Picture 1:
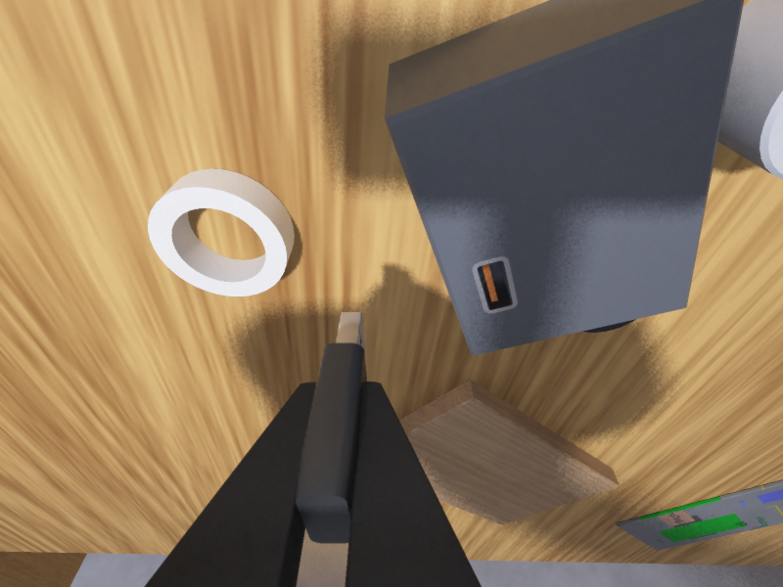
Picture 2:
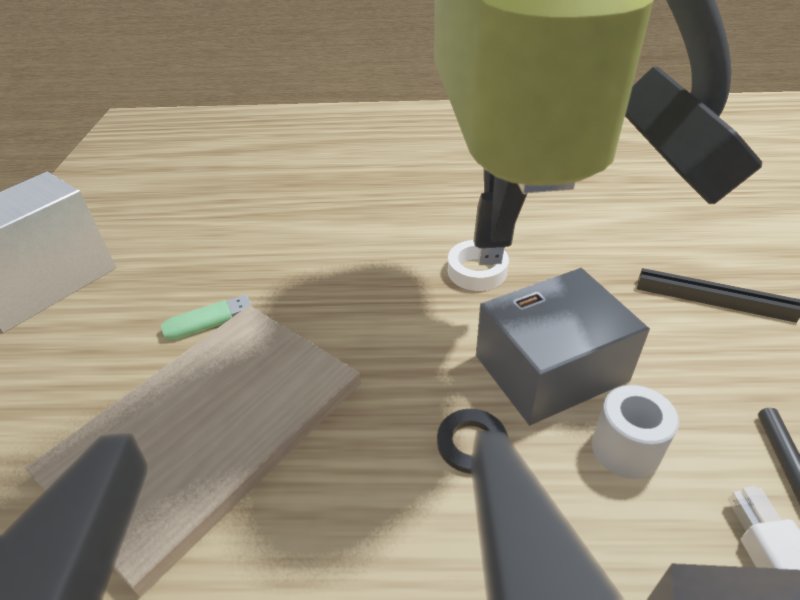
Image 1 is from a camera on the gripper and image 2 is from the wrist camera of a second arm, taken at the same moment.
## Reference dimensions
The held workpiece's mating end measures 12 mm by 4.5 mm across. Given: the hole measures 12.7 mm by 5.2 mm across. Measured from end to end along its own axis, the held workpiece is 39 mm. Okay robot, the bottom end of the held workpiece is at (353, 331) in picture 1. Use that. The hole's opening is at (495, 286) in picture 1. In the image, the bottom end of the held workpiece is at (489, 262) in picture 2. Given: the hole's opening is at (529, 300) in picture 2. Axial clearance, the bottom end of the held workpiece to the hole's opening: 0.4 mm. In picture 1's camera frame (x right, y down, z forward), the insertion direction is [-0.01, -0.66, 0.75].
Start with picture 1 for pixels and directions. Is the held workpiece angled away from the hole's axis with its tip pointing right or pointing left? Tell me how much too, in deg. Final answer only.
0°

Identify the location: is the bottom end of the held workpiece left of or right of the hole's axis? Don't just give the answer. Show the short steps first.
Tip at (353, 331), hole at (495, 286)
Gap along the axis ≈ 0.4 mm
Pushed straight in, it lands at (353, 329)
Its miss has a component of 143.9 px left
Scale that way ≈ 4.64 px/mm
Offset = 143.9 / 4.64 = 31.0 mm
Final answer: Left

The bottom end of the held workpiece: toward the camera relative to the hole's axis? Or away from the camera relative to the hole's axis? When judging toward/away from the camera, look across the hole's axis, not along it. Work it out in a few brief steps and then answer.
Picture 1: tip at (353, 331), hole at (495, 286)
Picture 2: tip at (489, 262), hole at (529, 300)
Let g be the gap along the axis, d the offset away from picture 1's camera, and s the offset to the right in picture 1
s ≈ -31.0 mm
In picture 1 it looks 1.2 mm out along the axis: 0.68 g + 0.71 d + 0.21 s = 1.2
In picture 2 it looks 16.0 mm out along the axis: 0.74 g - 0.29 d - 0.6 s = 16.0
Solving: g = 0.5 mm, d = 10.3 mm
Final answer: Away

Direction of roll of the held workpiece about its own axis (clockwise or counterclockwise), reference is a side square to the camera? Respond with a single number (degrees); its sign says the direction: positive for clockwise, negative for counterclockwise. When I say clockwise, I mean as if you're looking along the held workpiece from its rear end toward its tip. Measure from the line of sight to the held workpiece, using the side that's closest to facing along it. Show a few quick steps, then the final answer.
Across its tip, its midline runs from (343, 331) to (363, 331)
Square to the camera, that would run from (343, 329) to (363, 332)
So it's rolled about 10° counterclockwise
Final answer: -10

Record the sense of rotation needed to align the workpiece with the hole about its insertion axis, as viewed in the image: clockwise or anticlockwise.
anticlockwise

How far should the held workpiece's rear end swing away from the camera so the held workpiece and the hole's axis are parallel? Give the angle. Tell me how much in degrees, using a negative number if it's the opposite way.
2

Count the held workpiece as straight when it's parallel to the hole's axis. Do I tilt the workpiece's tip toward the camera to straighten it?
Yes.
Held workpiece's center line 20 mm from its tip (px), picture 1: (343, 407)
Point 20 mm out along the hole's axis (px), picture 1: (518, 364)
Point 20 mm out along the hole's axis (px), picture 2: (534, 268)
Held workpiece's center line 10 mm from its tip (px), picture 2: (491, 246)
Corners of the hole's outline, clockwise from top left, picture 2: (514, 301), (537, 293), (543, 299), (521, 308)
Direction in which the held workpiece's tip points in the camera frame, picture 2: [-0.01, 0.74, 0.67]
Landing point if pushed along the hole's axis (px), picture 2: (489, 263)
